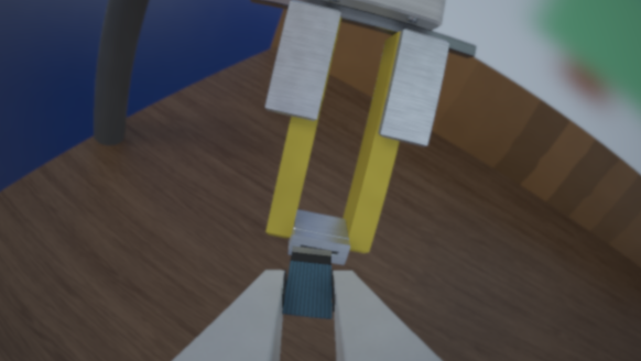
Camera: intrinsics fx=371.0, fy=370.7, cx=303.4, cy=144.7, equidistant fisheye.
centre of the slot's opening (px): (319, 250)
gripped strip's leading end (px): (311, 248)
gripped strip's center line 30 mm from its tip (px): (308, 298)
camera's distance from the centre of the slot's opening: 15.9 cm
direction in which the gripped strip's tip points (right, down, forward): [0.06, -0.29, 0.96]
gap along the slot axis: 10 mm
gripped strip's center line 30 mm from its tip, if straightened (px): (312, 299)
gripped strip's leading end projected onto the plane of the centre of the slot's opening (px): (311, 235)
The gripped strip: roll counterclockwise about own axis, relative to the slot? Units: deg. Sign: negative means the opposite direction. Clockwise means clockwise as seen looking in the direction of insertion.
+7
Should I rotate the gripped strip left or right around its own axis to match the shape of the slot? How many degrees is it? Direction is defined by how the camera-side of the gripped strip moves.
right, 7°
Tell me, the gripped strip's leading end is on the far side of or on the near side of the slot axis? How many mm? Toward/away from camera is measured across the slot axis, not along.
near side, 7 mm
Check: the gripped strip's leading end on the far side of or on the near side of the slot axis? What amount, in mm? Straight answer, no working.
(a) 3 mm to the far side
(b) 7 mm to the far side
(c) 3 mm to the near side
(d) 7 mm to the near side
d
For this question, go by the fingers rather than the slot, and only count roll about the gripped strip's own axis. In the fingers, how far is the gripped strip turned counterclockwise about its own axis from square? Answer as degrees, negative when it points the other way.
-6
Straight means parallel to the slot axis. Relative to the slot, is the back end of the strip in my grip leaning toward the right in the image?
No
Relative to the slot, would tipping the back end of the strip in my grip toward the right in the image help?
Yes
